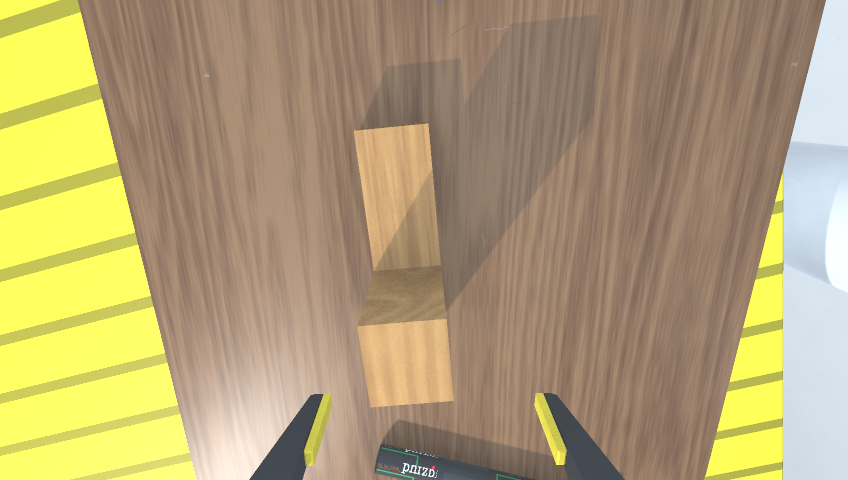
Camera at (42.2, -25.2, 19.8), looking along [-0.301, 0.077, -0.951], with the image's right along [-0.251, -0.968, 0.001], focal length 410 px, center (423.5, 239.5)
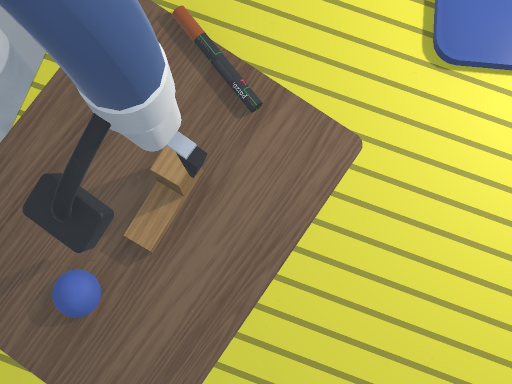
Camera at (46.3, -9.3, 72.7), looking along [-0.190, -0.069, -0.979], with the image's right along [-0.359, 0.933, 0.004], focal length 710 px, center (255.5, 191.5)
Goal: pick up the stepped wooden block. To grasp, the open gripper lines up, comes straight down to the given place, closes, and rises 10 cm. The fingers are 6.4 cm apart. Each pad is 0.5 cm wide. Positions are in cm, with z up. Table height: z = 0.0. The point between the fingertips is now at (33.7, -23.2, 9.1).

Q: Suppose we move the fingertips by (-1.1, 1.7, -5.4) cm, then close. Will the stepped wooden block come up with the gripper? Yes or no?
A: Yes

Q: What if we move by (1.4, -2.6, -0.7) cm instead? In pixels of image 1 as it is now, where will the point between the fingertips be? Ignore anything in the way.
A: (500, 330)

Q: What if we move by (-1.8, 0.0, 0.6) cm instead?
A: (447, 456)

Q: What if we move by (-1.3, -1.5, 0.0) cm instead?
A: (488, 421)

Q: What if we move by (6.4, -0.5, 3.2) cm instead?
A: (381, 239)

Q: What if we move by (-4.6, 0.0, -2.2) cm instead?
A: (459, 453)

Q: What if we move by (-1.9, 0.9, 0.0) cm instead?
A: (422, 449)

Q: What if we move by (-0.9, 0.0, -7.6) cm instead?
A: (434, 309)
